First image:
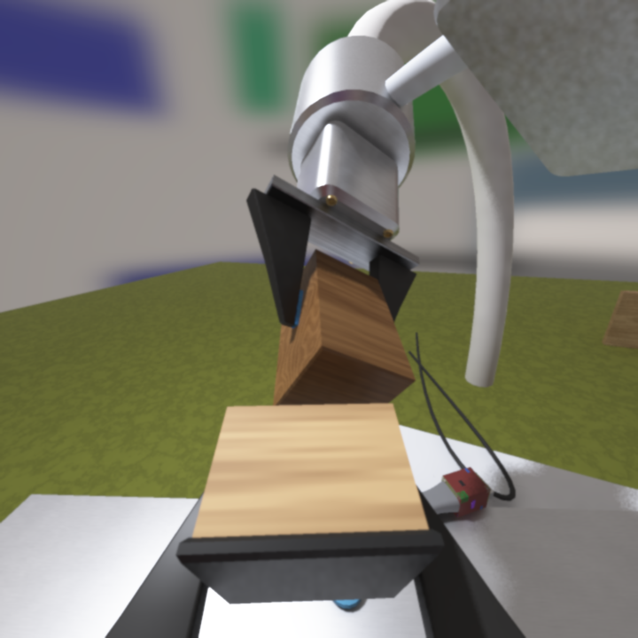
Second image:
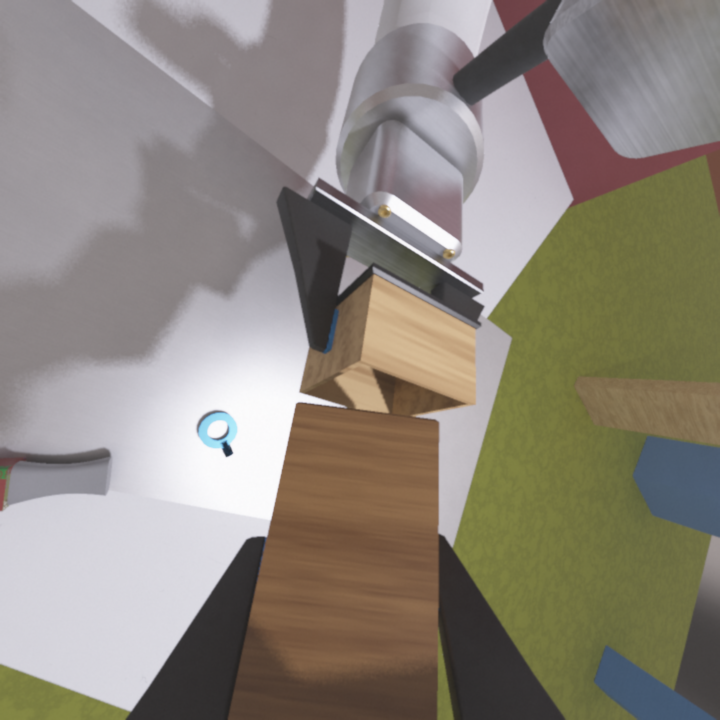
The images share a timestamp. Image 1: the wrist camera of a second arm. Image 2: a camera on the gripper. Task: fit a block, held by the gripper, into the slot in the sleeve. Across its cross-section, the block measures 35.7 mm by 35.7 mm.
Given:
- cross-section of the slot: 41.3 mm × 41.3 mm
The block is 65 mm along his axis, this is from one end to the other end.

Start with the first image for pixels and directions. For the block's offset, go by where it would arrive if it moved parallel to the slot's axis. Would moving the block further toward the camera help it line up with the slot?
No
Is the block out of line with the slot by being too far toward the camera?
Yes
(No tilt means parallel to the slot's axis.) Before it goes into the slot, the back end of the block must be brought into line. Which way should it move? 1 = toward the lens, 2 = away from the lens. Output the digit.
2
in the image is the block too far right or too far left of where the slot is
too far right
